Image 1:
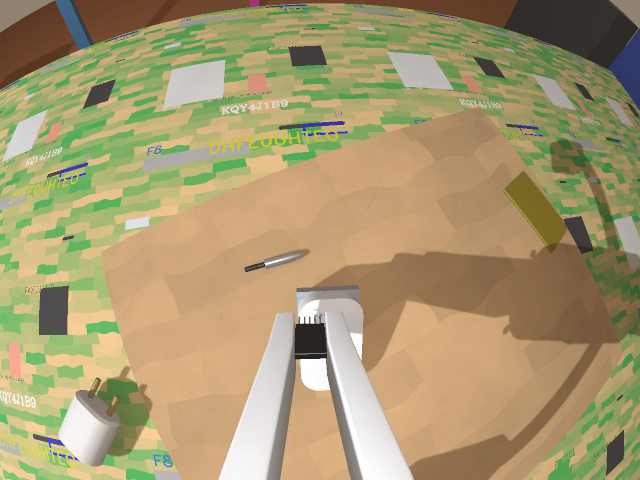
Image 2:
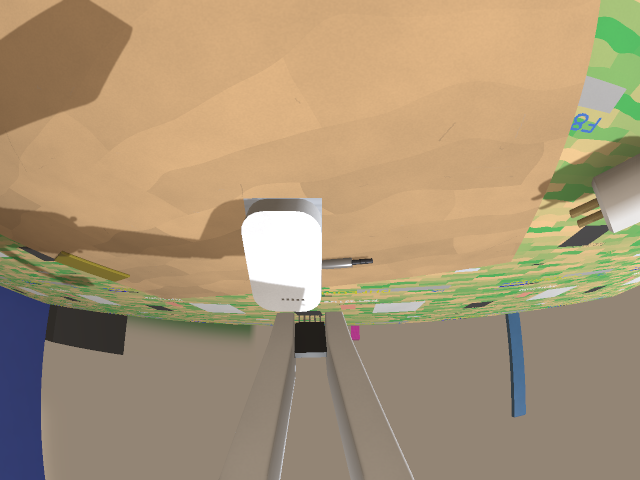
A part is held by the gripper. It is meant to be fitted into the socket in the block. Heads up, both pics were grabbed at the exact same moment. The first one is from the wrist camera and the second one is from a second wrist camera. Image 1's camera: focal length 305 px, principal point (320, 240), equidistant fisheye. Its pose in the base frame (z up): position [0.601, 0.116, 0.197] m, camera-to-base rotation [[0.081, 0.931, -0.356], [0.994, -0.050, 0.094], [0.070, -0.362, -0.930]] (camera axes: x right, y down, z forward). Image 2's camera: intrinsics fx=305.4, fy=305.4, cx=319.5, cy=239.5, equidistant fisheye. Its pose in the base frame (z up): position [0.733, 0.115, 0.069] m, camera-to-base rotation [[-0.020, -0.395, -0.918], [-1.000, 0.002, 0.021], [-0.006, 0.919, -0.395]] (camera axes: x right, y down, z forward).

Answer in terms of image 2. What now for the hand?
Swing the part's back end 12° away from the camera, pivoting on its leading end. Move the part 9.0 mm left and 2.3 mm towards the camera. Then guide it straight in.
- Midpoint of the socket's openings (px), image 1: (325, 315)
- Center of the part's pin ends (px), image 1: (309, 317)
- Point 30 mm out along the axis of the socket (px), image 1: (333, 343)
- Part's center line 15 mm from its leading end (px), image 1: (310, 336)
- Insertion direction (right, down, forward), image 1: [-0.09, -0.19, 0.98]
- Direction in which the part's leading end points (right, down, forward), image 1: [-0.04, -0.39, 0.92]
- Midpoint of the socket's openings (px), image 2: (292, 299)
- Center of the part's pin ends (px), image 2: (309, 315)
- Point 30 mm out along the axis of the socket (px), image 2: (288, 347)
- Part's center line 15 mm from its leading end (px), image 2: (310, 335)
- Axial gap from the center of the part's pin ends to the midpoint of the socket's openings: 7.8 mm
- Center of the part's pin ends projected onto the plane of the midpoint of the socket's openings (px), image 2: (310, 304)
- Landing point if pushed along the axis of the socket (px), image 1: (308, 310)

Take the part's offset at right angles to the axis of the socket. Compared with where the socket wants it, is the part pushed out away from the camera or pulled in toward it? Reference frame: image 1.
Pulled in

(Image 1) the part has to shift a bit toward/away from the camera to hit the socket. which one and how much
away, 4.5 mm

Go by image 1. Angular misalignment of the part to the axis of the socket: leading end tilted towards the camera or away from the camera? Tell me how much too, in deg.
11° towards

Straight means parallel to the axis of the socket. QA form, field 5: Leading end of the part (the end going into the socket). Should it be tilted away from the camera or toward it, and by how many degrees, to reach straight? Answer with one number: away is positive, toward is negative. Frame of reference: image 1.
11°
